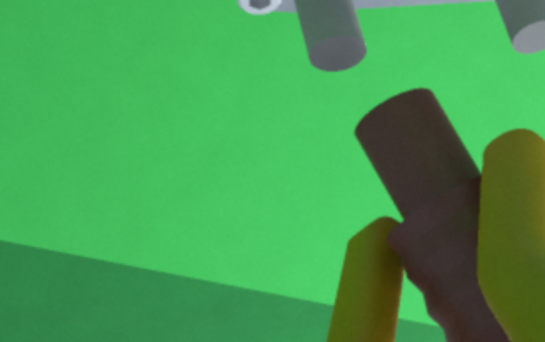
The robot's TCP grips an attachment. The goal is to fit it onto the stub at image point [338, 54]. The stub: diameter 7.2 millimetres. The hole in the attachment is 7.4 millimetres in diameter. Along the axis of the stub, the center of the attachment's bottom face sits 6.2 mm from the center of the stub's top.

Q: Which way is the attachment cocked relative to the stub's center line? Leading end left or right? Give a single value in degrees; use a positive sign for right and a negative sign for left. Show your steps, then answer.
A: Leading end at x=393, y=112
20 mm back along its center line: x=470, y=243
If it were straight, that would be at x=434, y=250
The difference has a component of 37.8 px right
At about 8.07 px/mm, that's 37.8 / 8.07 = 4.7 mm
Its tail end leans asin(4.7 / 20) = 14° that way, so its leading end points left
So: -14

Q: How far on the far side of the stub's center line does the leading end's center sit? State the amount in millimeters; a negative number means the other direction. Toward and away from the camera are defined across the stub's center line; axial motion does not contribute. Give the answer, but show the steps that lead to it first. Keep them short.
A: Leading end at x=393, y=112, stub at x=338, y=54
Gap along the axis ≈ 6.2 mm
Pushed straight on, it lands at x=381, y=73
Its miss has a component of 29.2 px away from the camera
Scale that way ≈ 4.57 px/mm
Offset = 29.2 / 4.57 = 6.4 mm
So: +6.4

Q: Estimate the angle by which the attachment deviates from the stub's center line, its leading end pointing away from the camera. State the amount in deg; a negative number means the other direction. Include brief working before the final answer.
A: If it were straight, the attachment would be seen about 59° from end-on
It's seen about 71° from end-on
Its tail end leans 71 - 59 = 12° away from the camera, so its leading end points toward the camera
So: -12

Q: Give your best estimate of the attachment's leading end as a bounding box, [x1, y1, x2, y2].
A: [353, 86, 432, 137]

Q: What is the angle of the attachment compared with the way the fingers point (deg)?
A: 46
